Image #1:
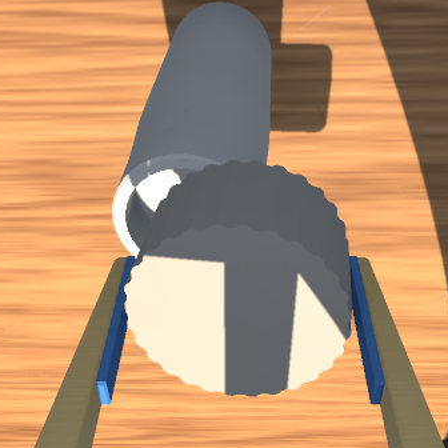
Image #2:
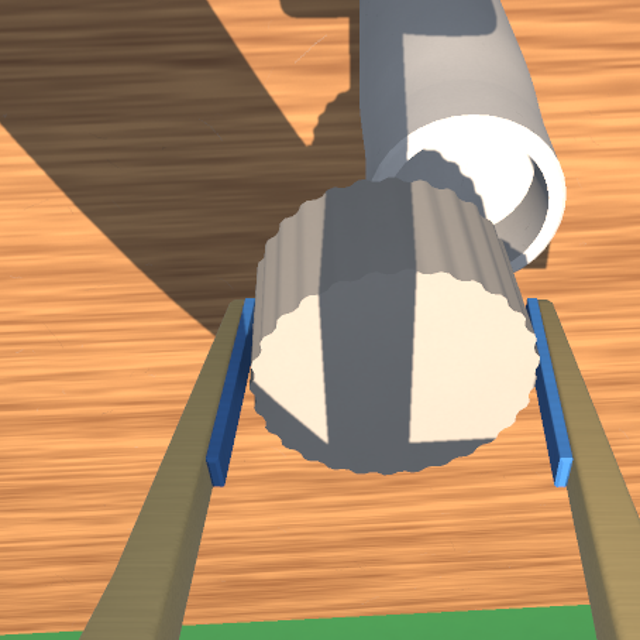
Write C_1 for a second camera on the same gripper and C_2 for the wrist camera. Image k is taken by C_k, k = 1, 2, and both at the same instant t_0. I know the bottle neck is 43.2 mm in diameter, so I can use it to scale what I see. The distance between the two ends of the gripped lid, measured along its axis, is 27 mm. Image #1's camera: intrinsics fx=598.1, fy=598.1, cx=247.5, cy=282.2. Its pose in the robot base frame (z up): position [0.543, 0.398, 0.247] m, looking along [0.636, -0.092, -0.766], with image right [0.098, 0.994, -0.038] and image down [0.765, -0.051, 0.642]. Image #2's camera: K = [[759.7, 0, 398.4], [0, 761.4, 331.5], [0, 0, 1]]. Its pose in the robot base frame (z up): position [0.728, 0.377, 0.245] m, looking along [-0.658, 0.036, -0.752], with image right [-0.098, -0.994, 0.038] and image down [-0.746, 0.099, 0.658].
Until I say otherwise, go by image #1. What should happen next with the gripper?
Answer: Swing the gripped lid's tail end 4° right, pivoting on its leading end. Move the gripped lid 17.4 mm left and 8.2 mm farther from the camera. Then push it straight on.
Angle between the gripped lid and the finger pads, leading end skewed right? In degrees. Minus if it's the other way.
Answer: 6
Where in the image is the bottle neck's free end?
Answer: (186, 223)
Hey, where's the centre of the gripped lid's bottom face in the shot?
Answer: (248, 249)
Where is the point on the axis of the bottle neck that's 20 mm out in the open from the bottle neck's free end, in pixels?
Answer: (177, 266)
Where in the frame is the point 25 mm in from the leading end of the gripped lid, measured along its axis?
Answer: (237, 314)
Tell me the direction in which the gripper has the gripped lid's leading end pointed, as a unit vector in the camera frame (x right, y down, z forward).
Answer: [0.10, -0.63, 0.77]
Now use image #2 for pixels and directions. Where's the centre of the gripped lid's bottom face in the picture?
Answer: (383, 288)
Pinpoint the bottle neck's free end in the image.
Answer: (466, 210)
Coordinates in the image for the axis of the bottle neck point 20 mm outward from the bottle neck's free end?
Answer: (477, 265)
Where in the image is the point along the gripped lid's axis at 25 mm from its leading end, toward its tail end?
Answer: (395, 376)
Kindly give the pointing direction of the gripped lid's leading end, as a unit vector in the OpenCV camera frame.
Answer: [-0.10, -0.67, 0.74]
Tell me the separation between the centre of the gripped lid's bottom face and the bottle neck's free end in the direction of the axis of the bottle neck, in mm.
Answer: 19.3 mm
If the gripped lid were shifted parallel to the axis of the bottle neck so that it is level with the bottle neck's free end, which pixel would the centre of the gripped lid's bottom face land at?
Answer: (381, 234)
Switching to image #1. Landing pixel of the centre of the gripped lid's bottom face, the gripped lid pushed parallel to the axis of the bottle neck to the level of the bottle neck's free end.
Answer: (250, 208)
